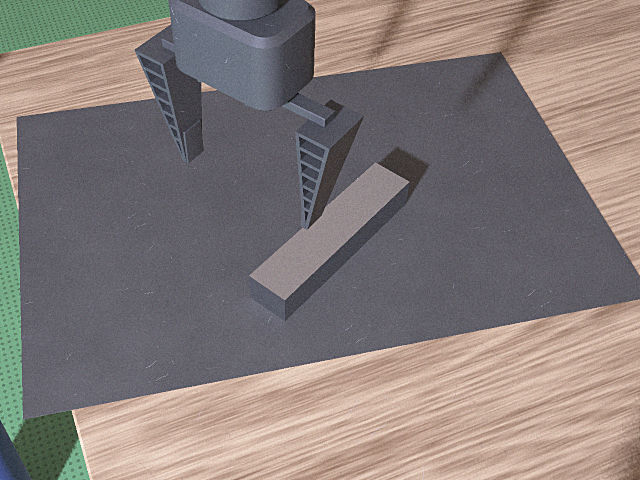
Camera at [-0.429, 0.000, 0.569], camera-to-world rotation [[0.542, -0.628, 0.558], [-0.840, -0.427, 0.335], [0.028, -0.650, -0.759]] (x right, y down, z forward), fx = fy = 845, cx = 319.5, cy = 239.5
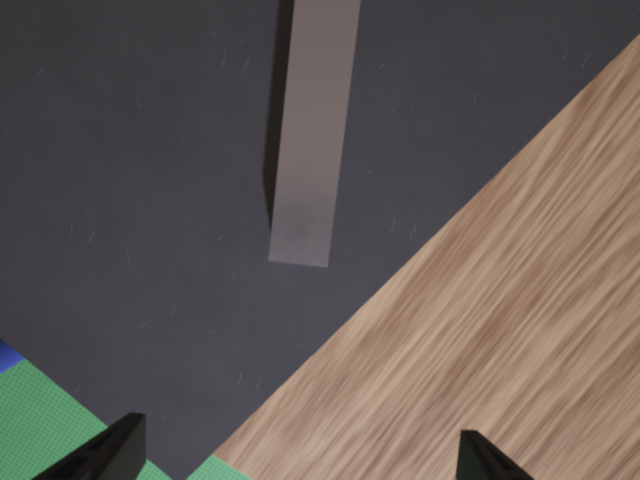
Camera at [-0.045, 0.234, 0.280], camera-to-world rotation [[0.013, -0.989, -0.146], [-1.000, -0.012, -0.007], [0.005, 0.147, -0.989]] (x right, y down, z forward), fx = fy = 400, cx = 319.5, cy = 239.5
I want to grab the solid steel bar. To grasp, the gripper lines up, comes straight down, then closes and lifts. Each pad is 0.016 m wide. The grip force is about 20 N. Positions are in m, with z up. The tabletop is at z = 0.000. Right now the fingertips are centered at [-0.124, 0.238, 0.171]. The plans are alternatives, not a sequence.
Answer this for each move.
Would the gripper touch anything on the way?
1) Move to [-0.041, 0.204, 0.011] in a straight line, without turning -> Yes.
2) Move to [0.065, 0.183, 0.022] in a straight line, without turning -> Yes.
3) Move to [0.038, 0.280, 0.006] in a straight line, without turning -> Yes.
